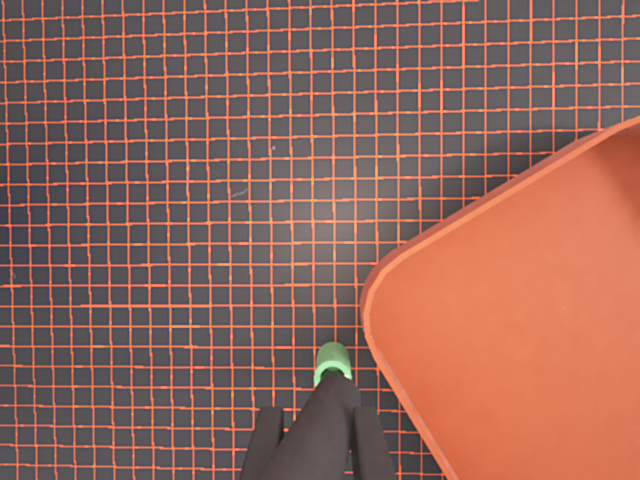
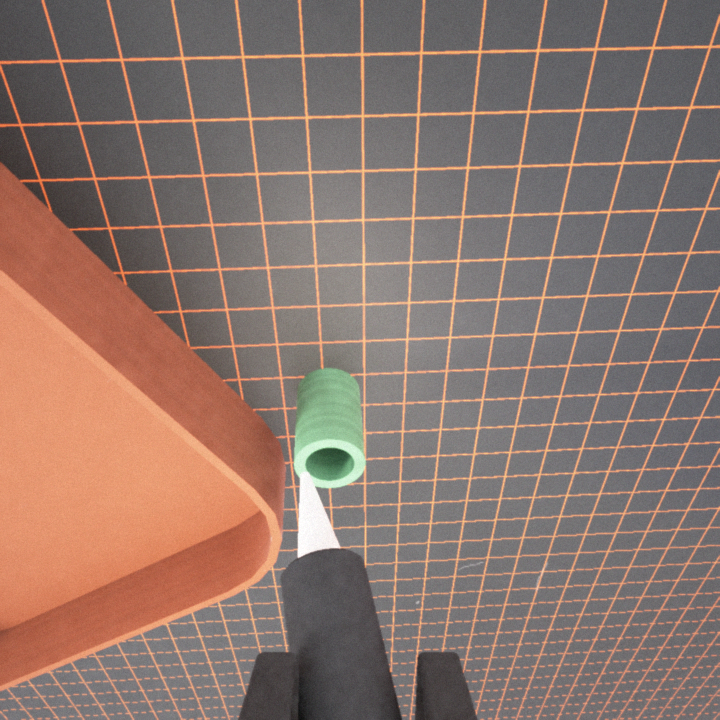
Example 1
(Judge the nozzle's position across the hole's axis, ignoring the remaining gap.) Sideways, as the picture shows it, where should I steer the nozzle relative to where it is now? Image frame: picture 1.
Further left
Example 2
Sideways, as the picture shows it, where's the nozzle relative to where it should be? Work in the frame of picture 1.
Too far right
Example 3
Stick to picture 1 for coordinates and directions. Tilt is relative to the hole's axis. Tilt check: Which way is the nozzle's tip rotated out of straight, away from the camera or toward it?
The tip is rotated 6° away from the camera.
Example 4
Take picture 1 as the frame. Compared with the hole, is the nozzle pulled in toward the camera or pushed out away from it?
Pulled in
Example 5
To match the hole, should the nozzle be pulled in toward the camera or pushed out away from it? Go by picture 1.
Pushed out
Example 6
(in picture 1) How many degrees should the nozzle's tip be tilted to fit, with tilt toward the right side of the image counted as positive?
-9°
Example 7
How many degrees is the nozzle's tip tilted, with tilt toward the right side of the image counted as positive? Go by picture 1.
9°
